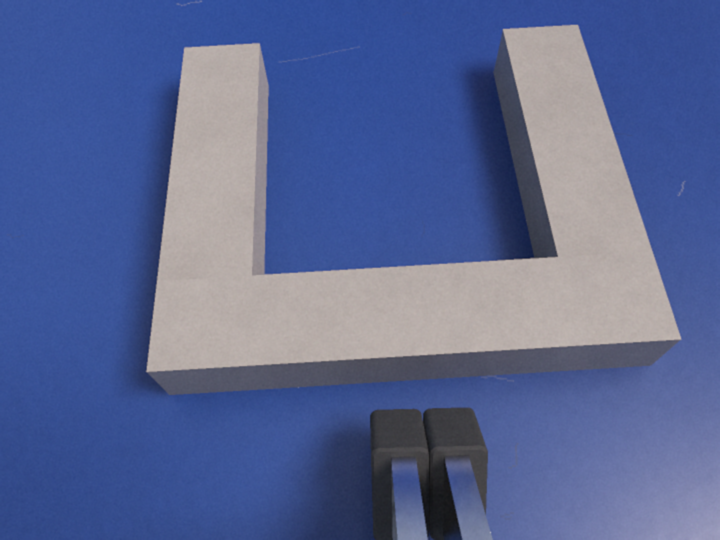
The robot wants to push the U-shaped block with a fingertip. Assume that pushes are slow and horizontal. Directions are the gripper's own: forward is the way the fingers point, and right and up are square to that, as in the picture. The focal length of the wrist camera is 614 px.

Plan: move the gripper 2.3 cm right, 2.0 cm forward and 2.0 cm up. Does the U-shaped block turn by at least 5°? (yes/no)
yes
